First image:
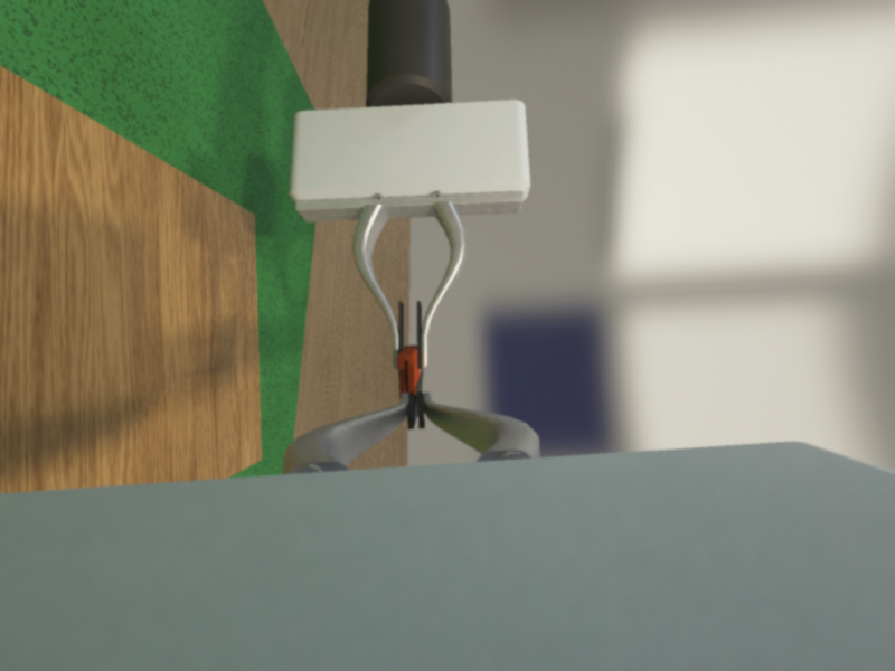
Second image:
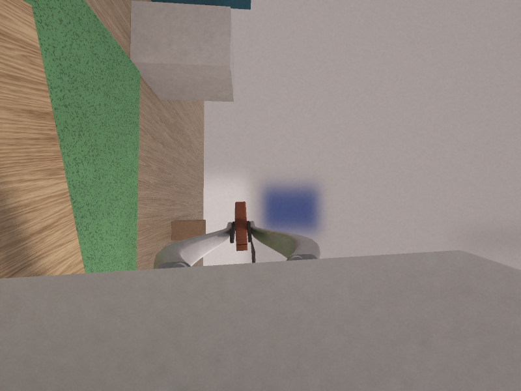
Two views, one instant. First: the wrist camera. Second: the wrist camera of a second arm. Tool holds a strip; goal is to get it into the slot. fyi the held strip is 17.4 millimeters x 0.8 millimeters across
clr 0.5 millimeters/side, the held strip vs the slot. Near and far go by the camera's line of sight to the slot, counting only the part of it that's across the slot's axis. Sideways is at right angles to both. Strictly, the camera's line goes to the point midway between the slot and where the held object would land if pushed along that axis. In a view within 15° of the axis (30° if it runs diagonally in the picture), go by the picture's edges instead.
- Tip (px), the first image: (421, 385)
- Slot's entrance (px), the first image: (406, 378)
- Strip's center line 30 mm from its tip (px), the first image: (416, 403)
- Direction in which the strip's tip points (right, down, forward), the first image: [0.01, -0.12, 0.99]
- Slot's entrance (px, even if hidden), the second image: (241, 240)
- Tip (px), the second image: (252, 244)
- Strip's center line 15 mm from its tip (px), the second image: (253, 259)
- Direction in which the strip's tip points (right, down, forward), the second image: [-0.03, -0.92, -0.39]
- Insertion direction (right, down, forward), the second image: [0.00, -0.91, -0.42]
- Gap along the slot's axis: 6.1 mm
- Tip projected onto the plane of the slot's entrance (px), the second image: (252, 238)
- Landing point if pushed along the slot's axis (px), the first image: (423, 381)
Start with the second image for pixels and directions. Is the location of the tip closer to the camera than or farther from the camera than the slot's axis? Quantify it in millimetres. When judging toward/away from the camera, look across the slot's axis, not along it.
Farther, 2.3 mm
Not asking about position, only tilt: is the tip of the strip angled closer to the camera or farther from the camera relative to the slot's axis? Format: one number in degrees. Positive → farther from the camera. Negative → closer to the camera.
2
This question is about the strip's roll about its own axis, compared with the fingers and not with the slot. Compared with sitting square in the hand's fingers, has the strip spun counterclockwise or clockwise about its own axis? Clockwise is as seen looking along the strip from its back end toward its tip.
Clockwise
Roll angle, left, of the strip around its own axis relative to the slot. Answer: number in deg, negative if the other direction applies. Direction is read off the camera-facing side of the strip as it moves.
-6
